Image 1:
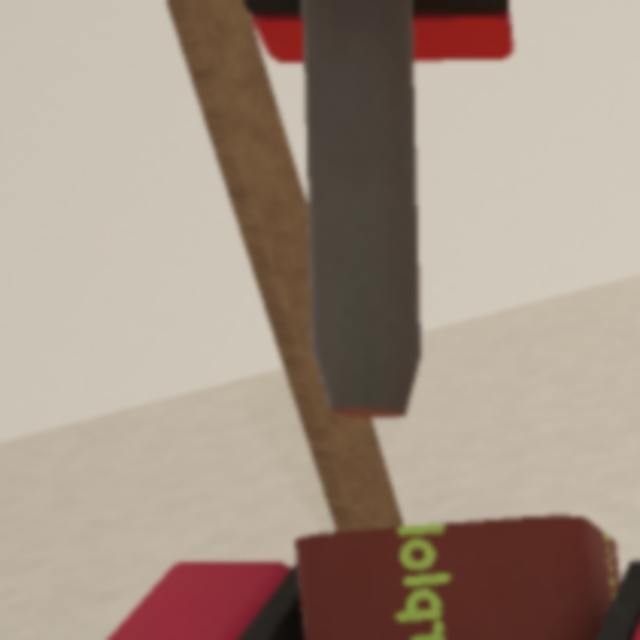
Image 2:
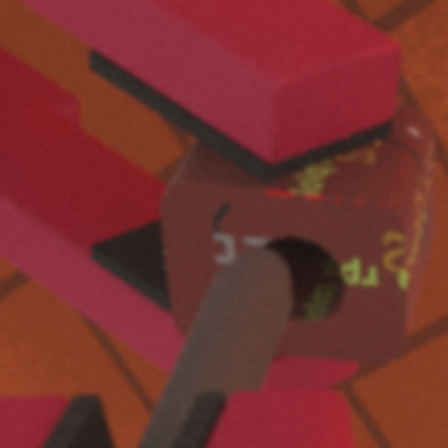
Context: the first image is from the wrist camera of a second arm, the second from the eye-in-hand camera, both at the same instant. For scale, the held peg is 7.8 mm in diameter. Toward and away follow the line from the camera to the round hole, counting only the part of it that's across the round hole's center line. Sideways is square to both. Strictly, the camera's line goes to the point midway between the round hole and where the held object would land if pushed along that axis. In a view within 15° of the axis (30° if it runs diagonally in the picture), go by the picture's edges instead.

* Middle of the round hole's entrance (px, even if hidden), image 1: (477, 542)
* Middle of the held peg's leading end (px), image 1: (369, 413)
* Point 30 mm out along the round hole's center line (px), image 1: (433, 164)
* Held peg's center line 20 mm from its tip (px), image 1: (362, 154)
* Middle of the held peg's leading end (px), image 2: (262, 270)
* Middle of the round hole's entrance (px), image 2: (297, 280)
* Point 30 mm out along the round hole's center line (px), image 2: (237, 429)
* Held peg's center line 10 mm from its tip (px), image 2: (239, 326)
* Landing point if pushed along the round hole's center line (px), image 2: (282, 224)
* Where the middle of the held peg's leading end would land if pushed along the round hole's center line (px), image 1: (384, 548)
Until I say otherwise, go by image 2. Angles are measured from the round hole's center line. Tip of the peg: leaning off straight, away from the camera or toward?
Toward
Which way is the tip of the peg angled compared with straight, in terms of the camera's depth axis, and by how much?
Toward the camera, 5°
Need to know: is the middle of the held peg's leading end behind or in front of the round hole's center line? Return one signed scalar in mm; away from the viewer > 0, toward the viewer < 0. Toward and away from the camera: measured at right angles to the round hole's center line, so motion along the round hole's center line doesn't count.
-5.7
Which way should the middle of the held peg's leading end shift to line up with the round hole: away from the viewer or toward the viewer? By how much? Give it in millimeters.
5.7 mm away
